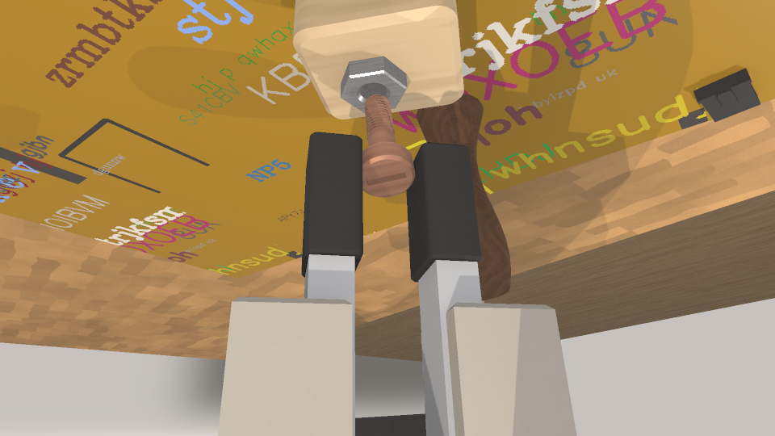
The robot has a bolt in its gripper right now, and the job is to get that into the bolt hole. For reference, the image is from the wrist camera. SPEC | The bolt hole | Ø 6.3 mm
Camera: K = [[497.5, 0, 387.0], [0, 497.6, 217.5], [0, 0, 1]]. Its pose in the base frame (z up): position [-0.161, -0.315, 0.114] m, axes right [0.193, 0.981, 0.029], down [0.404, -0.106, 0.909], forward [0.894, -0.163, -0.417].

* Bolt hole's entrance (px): (373, 94)
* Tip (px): (377, 104)
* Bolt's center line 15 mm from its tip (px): (382, 147)
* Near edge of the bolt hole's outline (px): (373, 85)
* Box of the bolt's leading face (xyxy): [364, 93, 389, 115]
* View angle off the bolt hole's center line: 51°
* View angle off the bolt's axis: 36°
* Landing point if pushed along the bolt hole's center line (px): (376, 94)
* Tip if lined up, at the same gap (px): (373, 104)
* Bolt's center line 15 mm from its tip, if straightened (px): (378, 161)
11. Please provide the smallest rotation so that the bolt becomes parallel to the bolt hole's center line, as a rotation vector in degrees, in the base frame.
[7, 16, 0]
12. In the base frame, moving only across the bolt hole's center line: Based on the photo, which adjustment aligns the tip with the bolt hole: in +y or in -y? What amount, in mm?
0.7 mm -y
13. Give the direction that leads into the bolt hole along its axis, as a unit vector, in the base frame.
[0.00, 0.00, -1.00]
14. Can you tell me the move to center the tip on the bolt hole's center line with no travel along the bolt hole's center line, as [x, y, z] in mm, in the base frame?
[-0.2, -0.7, 0.0]
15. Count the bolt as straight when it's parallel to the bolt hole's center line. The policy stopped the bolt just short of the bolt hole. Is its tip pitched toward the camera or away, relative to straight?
Its tip is pitched away from the camera.
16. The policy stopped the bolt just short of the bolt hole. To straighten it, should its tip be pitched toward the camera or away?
Its tip should be pitched toward the camera.
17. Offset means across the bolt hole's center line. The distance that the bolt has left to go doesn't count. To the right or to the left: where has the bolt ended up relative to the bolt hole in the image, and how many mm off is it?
To the right, 0.8 mm
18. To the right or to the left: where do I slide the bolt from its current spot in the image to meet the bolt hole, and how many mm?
To the left, 0.8 mm
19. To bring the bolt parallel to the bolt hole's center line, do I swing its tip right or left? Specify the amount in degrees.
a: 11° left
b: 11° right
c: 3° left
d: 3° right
d
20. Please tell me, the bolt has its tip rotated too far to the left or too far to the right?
Too far to the left.
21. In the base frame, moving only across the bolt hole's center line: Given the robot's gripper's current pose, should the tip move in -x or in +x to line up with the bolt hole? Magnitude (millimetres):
0.2 mm -x
